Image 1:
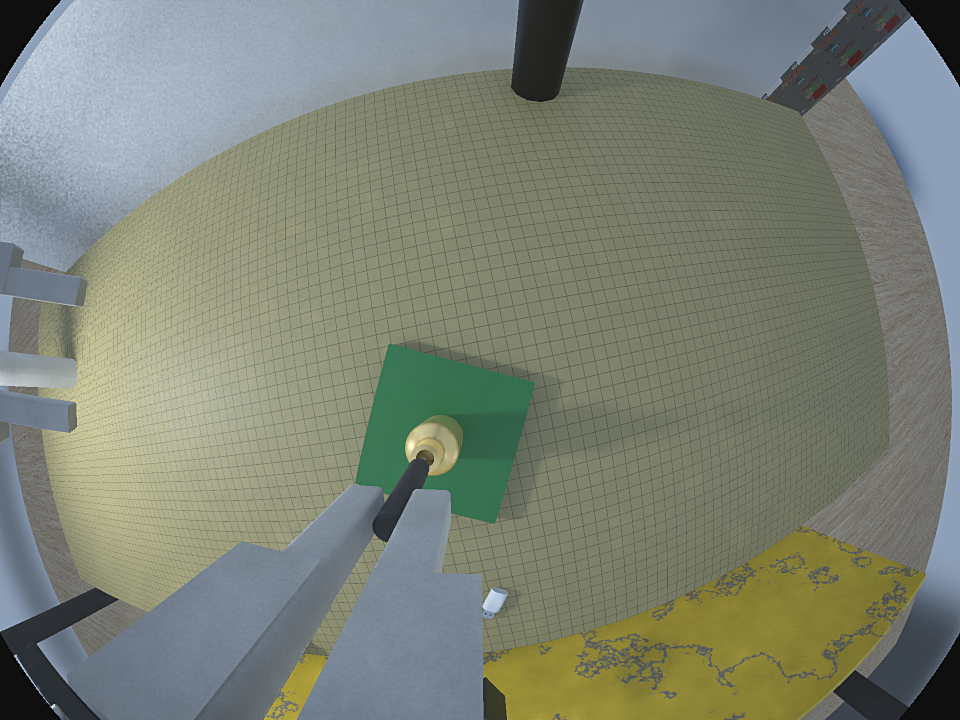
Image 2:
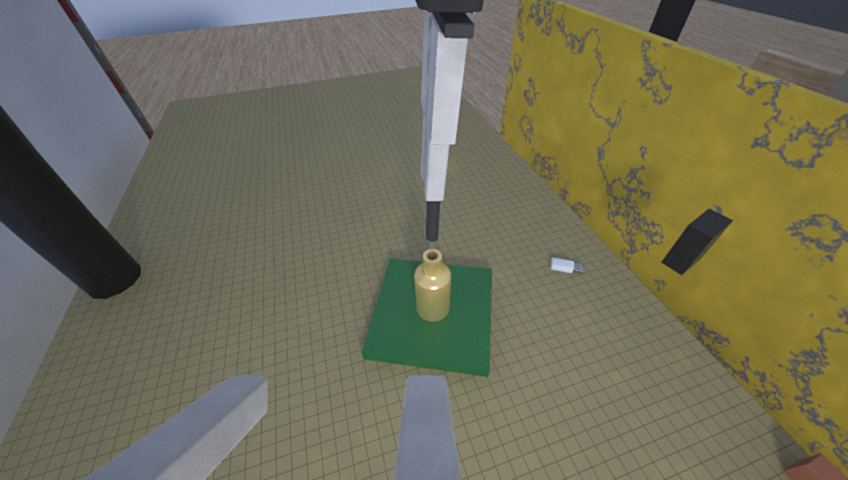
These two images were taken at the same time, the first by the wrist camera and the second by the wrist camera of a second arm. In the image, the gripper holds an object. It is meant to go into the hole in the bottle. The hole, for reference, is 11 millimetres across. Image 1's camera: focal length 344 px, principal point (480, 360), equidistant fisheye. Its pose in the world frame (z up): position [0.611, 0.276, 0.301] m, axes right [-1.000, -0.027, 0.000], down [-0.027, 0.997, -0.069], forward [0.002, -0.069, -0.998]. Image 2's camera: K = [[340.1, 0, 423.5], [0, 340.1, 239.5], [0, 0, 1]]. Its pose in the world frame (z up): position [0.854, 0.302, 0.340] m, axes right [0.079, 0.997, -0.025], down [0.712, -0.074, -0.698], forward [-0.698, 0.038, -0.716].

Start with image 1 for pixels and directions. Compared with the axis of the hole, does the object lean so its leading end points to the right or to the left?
Left

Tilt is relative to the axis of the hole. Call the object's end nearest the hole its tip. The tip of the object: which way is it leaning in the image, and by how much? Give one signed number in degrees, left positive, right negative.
2°

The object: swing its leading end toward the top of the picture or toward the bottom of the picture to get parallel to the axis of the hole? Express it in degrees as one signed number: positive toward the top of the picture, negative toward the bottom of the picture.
-2

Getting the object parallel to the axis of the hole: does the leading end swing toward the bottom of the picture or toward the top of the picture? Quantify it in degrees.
2° down
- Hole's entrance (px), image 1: (425, 458)
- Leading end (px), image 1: (423, 458)
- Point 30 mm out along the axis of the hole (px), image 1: (415, 470)
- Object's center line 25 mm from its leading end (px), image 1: (417, 471)
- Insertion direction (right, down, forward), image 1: [0.00, 0.07, 1.00]
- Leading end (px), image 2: (431, 252)
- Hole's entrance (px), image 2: (432, 255)
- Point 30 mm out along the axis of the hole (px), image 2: (432, 233)
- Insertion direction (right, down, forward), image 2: [0.03, 0.70, 0.72]
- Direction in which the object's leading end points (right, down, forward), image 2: [-0.01, 0.72, 0.69]
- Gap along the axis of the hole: 5 mm
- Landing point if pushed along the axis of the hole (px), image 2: (431, 255)
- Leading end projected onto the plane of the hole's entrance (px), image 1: (425, 457)

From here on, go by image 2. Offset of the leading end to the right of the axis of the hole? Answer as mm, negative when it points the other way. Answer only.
-1
